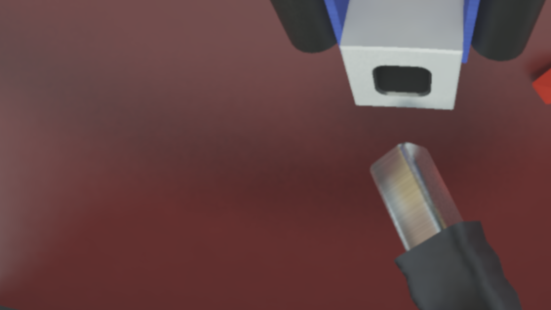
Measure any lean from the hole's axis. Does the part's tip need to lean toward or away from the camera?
It needs to lean toward the camera.
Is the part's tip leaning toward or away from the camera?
It's leaning away from the camera.
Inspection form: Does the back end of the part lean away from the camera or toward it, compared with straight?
The back end leans 5° toward the camera.
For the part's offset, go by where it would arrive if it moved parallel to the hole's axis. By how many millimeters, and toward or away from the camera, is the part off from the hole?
3.6 mm away from the camera.
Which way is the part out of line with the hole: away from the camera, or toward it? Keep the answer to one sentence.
It is out of line away from the camera.
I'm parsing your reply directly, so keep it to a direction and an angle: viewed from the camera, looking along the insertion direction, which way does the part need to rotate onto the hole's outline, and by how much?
clockwise 34°
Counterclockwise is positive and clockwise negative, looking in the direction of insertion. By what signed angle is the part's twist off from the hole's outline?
+34°
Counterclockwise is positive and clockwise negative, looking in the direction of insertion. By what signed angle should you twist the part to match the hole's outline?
-34°
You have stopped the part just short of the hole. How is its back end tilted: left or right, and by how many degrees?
Right, 27°
